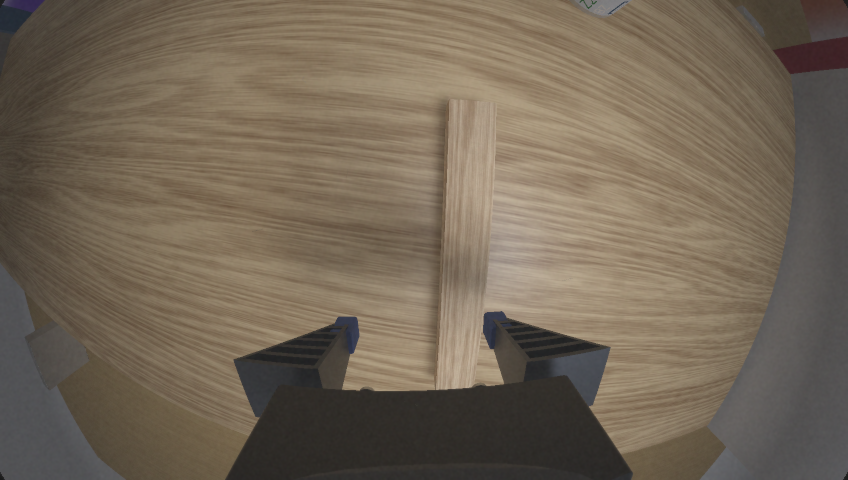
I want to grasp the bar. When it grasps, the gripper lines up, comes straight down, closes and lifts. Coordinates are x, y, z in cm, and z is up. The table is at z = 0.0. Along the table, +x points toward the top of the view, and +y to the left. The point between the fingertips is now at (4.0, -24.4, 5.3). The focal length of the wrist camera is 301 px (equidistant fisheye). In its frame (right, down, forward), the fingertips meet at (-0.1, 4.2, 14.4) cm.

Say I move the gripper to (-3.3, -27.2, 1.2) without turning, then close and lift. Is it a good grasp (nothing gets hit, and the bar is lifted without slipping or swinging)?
Yes
